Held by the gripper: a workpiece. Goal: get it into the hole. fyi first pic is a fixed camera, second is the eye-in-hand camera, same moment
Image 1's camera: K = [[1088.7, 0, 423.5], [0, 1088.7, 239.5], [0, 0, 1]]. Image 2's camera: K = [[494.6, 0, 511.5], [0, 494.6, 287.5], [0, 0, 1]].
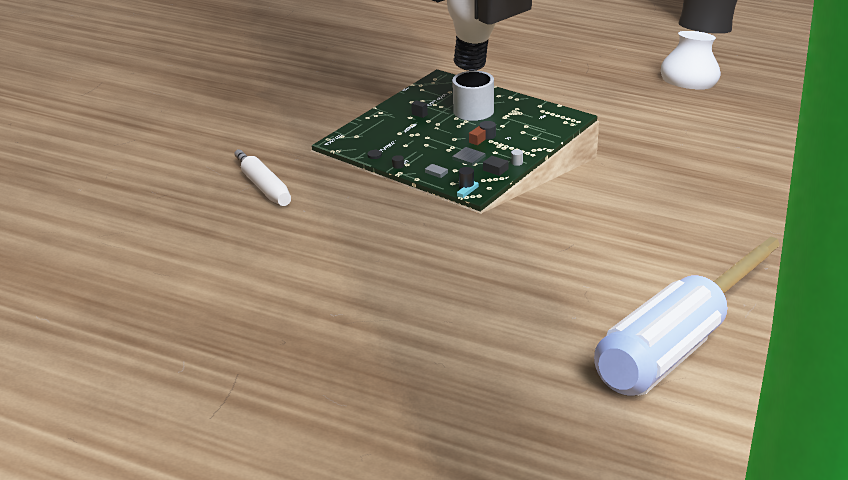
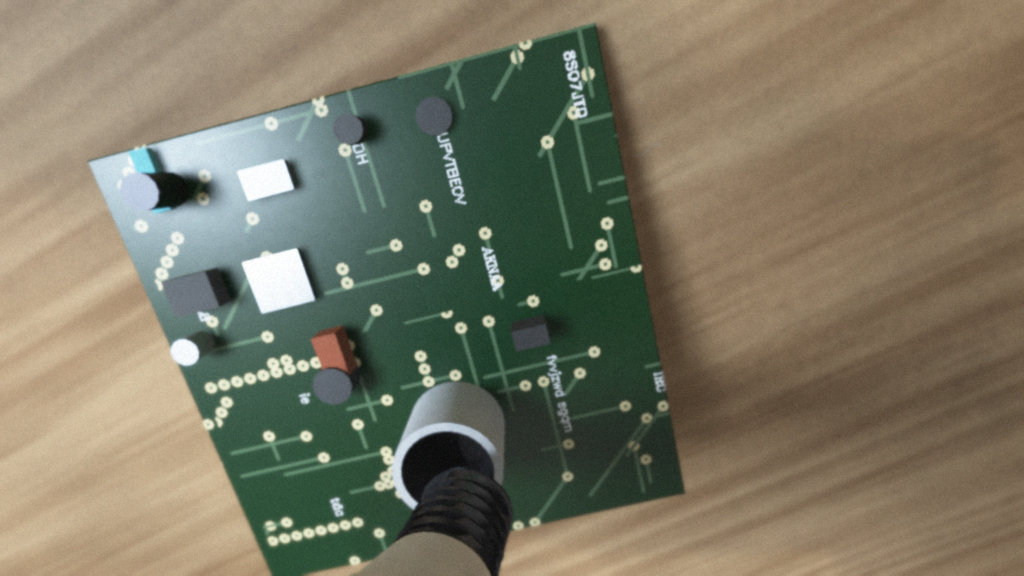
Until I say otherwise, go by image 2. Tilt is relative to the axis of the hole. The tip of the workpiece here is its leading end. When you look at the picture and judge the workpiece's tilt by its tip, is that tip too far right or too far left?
The tip is too far right.
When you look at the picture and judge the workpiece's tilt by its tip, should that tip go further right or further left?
The tip should go further left.
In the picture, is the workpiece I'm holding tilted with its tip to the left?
No
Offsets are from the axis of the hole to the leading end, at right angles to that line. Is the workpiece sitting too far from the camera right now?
Yes
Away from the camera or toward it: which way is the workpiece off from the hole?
away
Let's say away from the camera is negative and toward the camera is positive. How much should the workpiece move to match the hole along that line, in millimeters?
+0.7 mm
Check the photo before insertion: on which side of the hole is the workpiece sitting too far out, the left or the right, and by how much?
The right, 4.0 mm
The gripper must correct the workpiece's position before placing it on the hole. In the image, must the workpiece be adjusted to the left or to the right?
To the left
